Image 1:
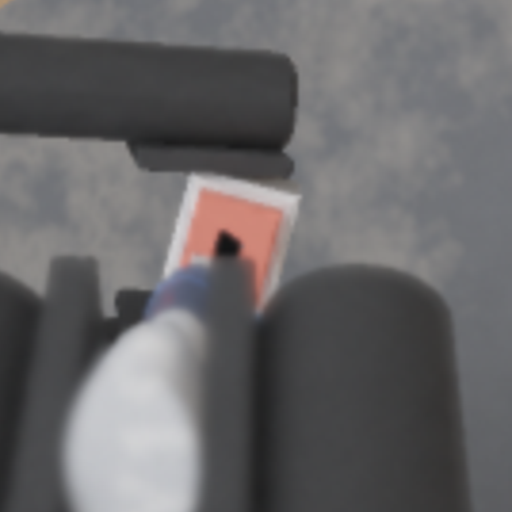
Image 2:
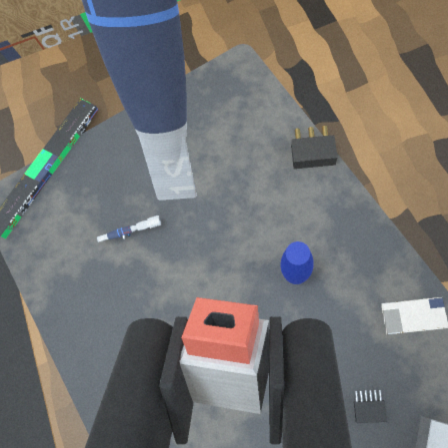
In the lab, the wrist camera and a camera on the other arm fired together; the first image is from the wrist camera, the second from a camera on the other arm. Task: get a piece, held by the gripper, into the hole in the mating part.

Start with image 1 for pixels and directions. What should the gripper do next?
Twist the piece 15 degrees clockwise, as seen from its back end. Move the piece 2 mm down in the image. Then guide it straight in.
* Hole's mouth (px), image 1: (225, 258)
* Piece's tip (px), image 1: (205, 281)
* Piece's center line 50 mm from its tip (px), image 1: (141, 447)
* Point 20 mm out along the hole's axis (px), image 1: (214, 291)
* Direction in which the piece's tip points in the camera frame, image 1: [0.01, 0.00, 1.00]
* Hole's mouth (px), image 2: (220, 319)
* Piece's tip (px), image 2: (177, 194)
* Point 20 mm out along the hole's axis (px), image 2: (202, 232)
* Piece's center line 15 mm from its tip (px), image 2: (144, 56)
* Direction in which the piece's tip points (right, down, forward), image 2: [0.03, 0.66, 0.75]
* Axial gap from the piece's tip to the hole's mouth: 27 mm
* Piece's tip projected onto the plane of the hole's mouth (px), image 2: (209, 322)
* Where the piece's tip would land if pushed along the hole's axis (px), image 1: (221, 239)
